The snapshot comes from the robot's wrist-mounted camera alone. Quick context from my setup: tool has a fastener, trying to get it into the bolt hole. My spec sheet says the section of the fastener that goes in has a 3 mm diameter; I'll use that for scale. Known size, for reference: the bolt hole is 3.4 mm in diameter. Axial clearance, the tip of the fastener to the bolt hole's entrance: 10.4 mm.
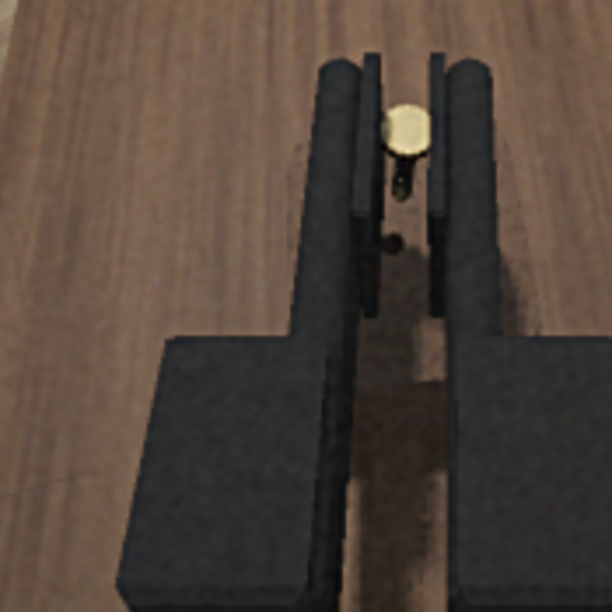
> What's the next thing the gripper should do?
Swing the fastener's back end 5 degrees left, pivoting on its tip. Shift the fastener 1.8 mm left and 2.2 mm closer to the camera. Then guide it straight in.

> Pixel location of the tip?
(401, 192)

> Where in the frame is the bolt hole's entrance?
(392, 243)

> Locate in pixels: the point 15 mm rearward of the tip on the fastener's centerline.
(407, 135)

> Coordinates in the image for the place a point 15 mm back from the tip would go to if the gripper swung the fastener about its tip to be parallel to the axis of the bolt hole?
(397, 134)

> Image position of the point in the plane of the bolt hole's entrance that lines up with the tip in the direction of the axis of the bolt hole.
(403, 228)
